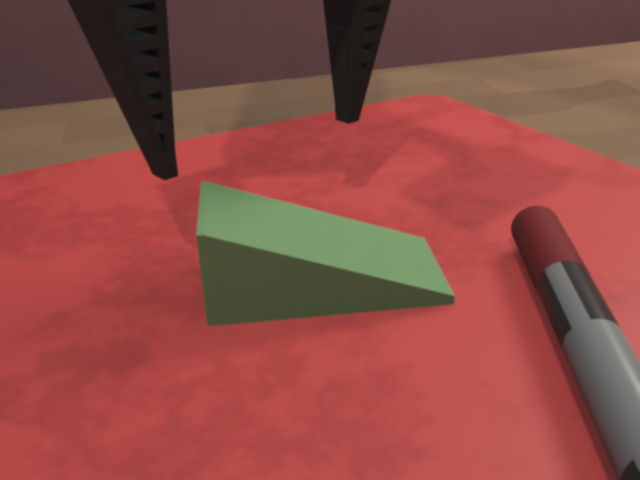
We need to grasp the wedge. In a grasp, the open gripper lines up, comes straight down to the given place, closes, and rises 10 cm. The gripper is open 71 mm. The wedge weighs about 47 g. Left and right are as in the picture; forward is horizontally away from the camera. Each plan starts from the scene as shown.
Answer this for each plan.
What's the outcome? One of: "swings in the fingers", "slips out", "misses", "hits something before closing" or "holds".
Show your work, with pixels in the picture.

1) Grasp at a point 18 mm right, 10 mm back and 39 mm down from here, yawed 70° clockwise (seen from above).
Open fingertips: [237, 239] and [414, 280]
Their height above the table: -1 mm
Way in: a finger hits the wedge at [410, 265].
Answer: hits something before closing

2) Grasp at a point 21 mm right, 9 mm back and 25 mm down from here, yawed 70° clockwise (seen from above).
Open fingertips: [242, 204] and [424, 241]
Their height above the table: 13 mm
Way in: clear.
The fingers overlap it by 6 mm from their tips.
They meet a corner or a slope.
That's too steep for friction to hold.
Answer: slips out
